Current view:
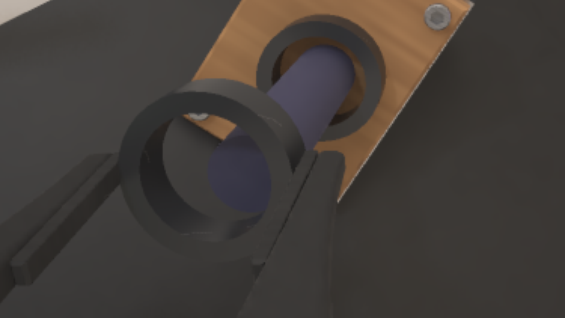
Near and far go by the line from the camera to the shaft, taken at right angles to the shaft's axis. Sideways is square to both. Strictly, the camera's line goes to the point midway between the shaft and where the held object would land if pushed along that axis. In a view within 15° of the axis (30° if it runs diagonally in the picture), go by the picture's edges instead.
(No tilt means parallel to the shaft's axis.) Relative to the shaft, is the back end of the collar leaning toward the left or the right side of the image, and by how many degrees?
Toward the left side, 4 degrees

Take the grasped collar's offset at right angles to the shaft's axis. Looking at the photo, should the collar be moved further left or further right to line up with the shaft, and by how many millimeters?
Further right, 4.8 mm

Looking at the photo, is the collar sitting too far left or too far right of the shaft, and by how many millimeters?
Too far left, 4.8 mm

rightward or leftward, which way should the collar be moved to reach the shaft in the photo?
rightward
